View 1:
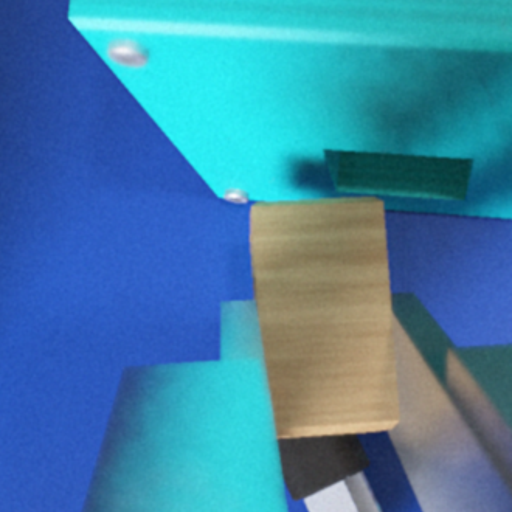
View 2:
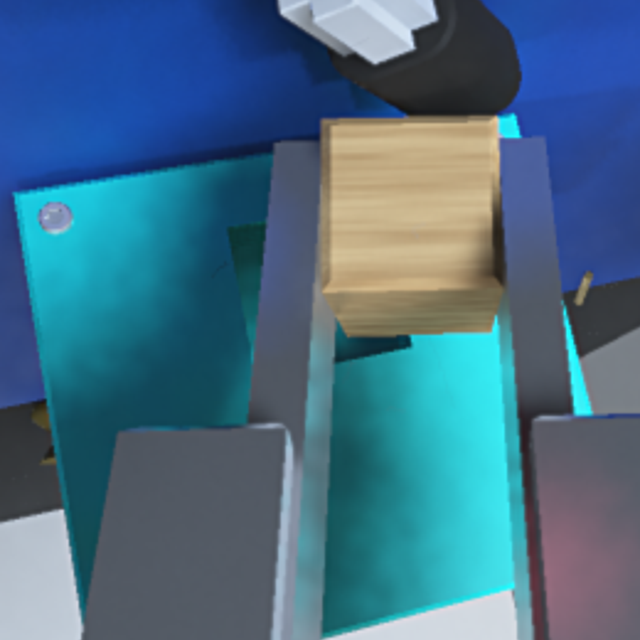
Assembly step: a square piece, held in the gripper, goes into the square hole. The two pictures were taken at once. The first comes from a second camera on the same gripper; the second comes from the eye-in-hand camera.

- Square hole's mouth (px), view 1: [399, 176]
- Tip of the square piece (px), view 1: [311, 215]
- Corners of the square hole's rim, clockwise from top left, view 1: [322, 148], [474, 158], [465, 200], [336, 191]
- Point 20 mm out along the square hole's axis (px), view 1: [388, 291]
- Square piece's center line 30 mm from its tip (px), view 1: [324, 389]
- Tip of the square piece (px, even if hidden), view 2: [418, 266]
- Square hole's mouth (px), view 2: [319, 287]
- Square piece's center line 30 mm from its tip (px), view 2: [412, 216]
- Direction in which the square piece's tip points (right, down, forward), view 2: [-0.03, 0.21, 0.98]
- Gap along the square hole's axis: 8.1 mm
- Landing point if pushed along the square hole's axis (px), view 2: [411, 278]
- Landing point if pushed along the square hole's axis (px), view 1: [316, 168]
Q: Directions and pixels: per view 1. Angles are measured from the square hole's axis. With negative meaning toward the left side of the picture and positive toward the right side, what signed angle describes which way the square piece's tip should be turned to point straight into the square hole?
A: +10°
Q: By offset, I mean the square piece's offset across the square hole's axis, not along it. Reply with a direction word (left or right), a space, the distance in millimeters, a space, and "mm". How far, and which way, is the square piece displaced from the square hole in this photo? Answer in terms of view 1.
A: left 14.3 mm
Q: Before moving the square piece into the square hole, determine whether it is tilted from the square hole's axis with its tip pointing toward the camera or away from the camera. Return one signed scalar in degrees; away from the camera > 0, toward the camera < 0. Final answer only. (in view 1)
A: 1
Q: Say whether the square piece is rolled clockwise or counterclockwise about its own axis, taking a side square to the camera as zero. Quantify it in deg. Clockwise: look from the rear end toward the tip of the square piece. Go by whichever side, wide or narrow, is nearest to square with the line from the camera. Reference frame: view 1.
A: Clockwise, 6°
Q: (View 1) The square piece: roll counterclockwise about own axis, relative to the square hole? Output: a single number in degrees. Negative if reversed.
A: -12
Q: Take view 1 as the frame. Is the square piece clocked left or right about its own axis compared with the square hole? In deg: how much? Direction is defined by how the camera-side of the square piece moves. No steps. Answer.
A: Right, 12°
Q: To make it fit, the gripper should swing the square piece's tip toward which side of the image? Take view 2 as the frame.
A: Left
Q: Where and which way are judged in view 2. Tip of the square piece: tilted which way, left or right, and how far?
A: 9° to the right
